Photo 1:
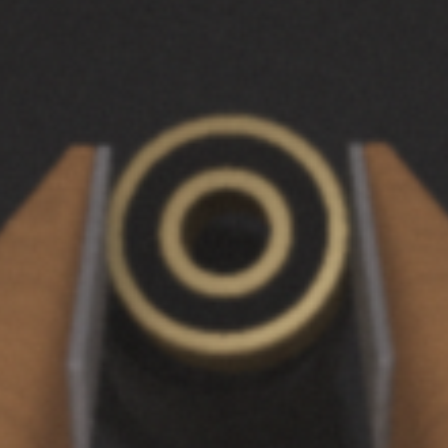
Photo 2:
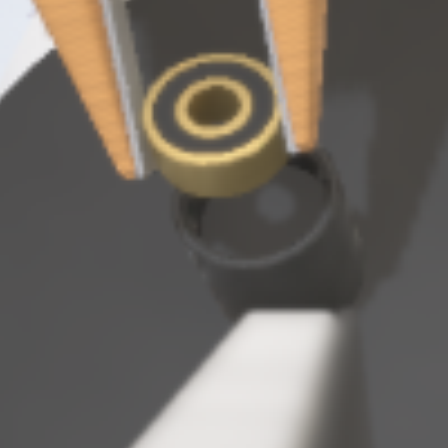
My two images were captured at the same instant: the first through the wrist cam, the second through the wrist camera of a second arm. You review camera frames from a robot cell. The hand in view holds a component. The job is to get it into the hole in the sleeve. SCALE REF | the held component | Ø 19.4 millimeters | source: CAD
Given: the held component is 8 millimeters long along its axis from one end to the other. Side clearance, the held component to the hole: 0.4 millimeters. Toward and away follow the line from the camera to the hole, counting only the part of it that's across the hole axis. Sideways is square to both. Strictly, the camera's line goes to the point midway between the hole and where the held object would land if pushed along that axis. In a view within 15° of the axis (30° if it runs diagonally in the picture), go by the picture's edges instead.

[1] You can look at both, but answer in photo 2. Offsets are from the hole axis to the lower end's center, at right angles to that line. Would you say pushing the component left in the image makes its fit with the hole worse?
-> Yes
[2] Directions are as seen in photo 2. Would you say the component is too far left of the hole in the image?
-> Yes
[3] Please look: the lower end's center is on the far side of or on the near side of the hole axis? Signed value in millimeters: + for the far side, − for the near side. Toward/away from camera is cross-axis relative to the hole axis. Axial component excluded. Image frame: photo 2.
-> +2.5
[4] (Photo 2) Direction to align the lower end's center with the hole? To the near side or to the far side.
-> near side
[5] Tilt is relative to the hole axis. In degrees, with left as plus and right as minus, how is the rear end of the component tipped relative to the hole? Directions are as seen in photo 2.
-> -5°
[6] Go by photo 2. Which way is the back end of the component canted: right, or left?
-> It's canted right.
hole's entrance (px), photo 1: (218, 272)
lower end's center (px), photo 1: (235, 256)
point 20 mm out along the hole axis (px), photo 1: (210, 200)
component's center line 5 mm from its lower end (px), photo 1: (229, 240)
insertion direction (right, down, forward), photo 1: [-0.01, 0.35, 0.94]
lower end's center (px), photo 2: (224, 141)
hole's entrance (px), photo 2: (255, 193)
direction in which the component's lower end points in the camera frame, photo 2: [-0.04, 0.57, 0.82]
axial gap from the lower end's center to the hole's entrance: 11.7 mm
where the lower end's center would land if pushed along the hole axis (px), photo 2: (243, 184)
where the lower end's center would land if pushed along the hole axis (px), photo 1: (237, 294)
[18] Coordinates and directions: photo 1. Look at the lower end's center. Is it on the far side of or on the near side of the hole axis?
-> near side
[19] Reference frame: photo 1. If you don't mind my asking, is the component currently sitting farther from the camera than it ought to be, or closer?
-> closer
